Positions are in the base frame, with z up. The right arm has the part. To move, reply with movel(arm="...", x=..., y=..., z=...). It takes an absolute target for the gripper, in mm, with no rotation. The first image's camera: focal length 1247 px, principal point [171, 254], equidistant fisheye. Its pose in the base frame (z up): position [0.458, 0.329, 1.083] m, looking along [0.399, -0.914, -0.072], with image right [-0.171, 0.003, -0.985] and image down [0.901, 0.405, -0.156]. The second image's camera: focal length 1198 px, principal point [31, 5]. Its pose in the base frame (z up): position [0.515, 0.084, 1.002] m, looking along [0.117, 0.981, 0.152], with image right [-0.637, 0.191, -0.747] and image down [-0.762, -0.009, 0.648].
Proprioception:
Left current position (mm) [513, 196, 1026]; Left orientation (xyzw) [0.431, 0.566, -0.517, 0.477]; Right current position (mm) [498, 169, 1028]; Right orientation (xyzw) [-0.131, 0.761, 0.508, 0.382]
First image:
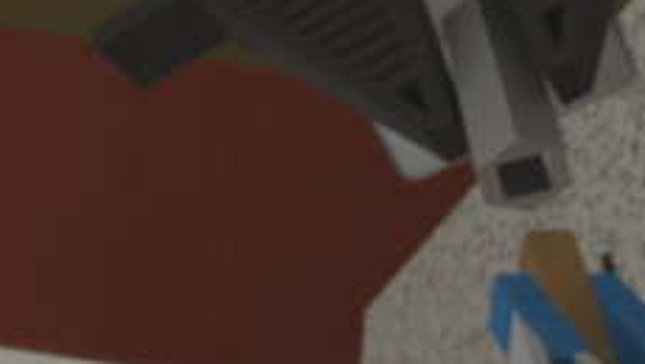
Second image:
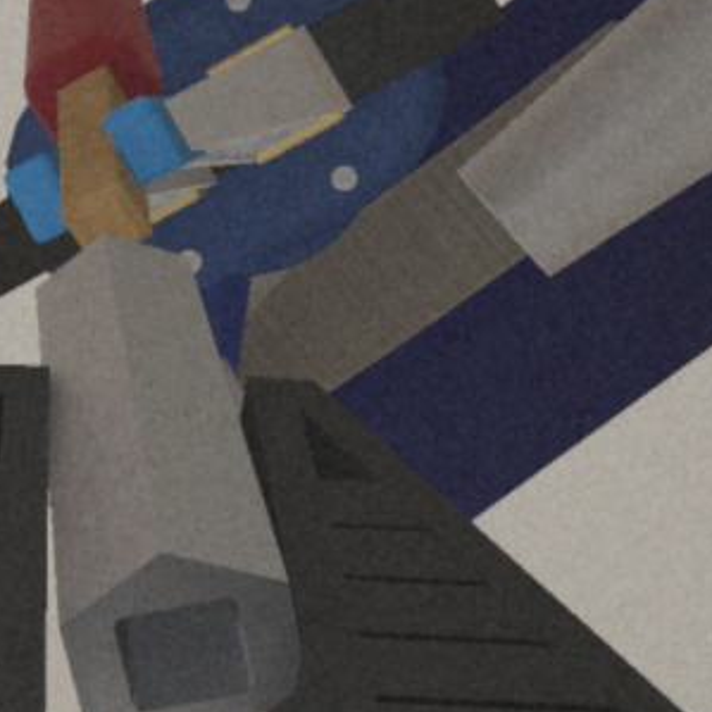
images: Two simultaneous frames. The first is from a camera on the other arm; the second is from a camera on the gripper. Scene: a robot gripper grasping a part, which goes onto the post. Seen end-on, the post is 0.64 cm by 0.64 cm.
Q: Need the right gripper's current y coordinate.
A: 169 mm
